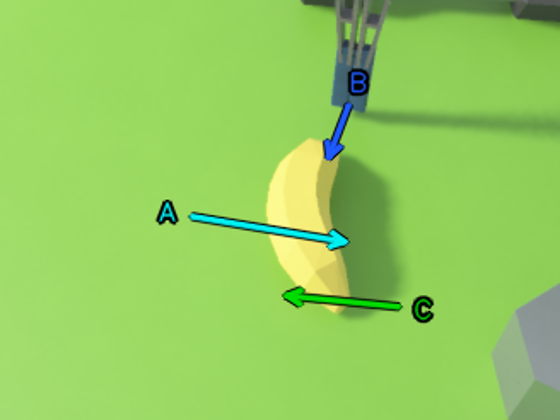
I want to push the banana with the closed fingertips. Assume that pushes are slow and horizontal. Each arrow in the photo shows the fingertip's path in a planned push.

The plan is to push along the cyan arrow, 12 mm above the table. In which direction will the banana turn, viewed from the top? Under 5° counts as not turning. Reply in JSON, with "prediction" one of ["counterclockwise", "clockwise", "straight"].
{"prediction": "counterclockwise"}
